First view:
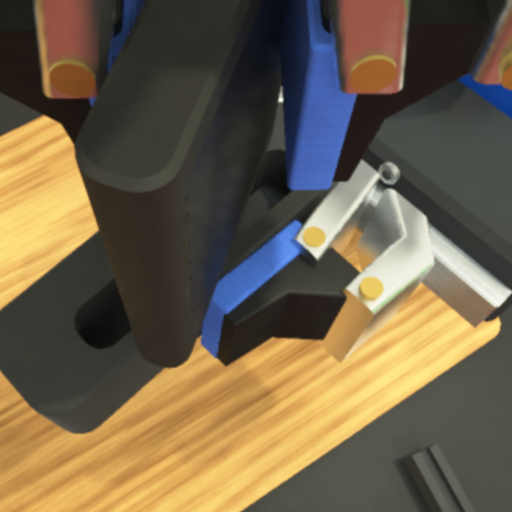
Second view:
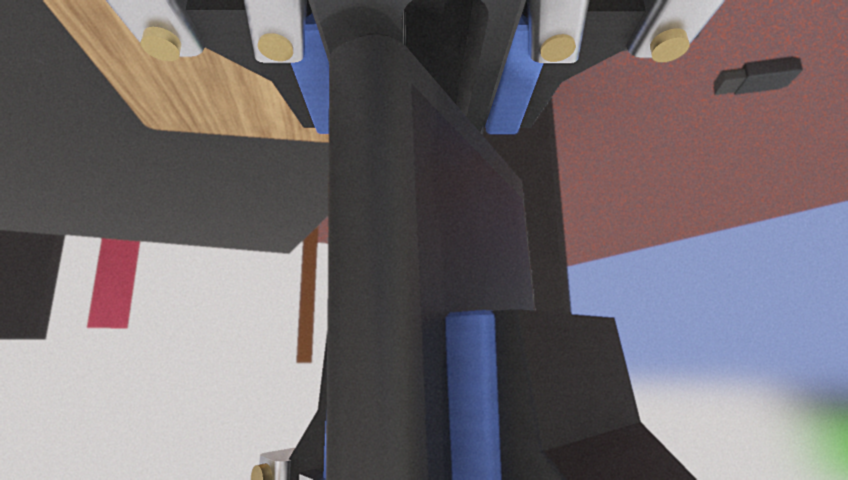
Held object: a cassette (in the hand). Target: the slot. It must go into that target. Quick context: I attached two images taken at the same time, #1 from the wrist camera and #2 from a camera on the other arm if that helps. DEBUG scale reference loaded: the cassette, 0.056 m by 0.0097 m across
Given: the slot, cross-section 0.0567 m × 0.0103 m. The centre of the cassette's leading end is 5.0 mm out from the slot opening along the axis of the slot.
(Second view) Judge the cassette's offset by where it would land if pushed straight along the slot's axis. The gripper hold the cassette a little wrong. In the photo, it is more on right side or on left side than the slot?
Right side

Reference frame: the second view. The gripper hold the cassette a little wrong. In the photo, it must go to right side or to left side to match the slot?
Left side

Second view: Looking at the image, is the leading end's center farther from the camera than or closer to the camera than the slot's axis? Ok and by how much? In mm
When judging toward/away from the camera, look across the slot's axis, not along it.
closer, 2 mm

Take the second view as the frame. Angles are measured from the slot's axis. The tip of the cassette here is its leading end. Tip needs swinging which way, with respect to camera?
Toward the camera.

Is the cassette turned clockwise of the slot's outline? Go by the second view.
No.

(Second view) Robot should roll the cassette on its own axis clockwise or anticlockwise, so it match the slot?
clockwise

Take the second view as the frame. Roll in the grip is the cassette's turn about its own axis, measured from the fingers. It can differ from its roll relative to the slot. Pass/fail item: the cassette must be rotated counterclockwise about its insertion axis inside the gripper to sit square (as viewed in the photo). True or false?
True

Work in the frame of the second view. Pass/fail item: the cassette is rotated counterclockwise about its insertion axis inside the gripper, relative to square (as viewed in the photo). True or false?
False

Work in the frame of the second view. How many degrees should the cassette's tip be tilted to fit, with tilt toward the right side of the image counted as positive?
2°

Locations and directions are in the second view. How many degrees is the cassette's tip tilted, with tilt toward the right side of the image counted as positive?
-2°

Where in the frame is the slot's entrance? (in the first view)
(193, 243)

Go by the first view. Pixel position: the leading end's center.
(210, 231)

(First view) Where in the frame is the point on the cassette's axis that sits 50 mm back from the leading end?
(216, 15)

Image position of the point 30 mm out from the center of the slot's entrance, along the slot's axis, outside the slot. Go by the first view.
(180, 151)

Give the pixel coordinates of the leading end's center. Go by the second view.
(452, 135)

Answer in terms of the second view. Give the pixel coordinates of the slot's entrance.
(436, 115)

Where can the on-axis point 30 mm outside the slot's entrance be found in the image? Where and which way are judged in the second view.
(439, 290)

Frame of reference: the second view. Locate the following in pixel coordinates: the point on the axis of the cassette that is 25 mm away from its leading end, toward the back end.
(462, 287)

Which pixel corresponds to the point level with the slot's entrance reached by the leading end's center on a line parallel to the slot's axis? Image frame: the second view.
(451, 107)

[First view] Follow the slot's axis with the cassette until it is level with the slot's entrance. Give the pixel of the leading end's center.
(211, 243)

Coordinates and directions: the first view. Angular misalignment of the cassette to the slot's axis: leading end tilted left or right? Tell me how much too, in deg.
left, 3°
